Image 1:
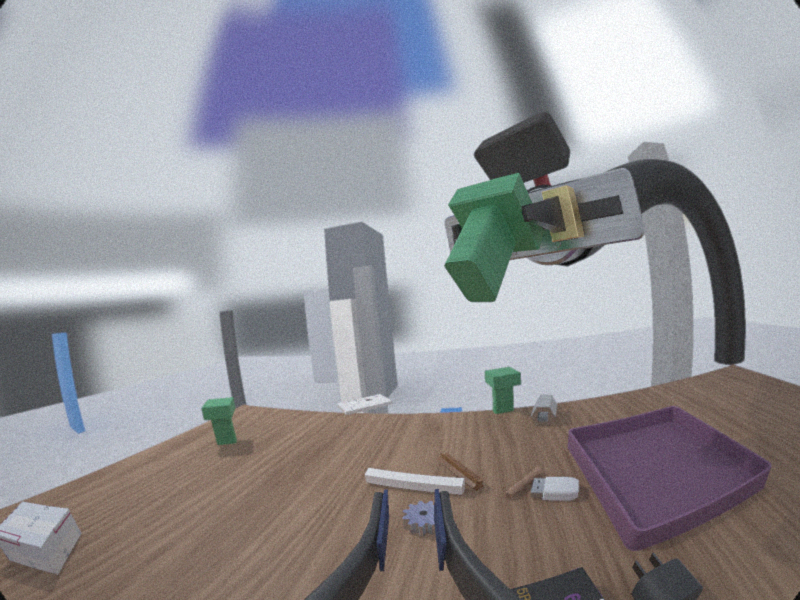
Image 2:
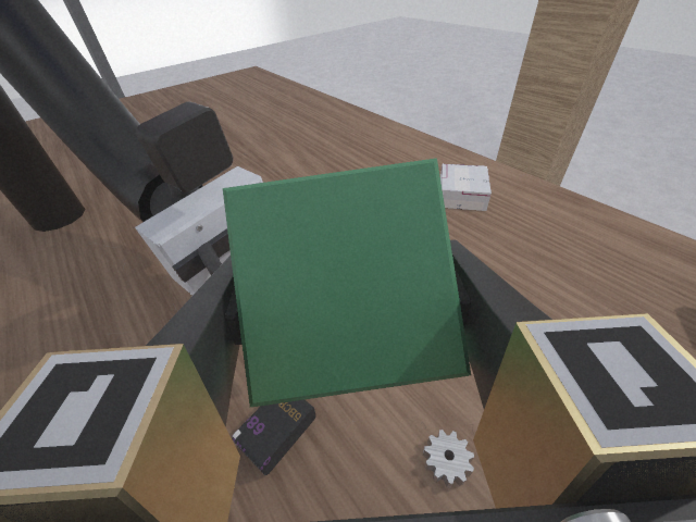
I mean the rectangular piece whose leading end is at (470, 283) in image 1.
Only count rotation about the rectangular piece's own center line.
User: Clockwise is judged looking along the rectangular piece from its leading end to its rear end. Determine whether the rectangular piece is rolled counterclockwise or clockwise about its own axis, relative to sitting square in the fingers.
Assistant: Clockwise
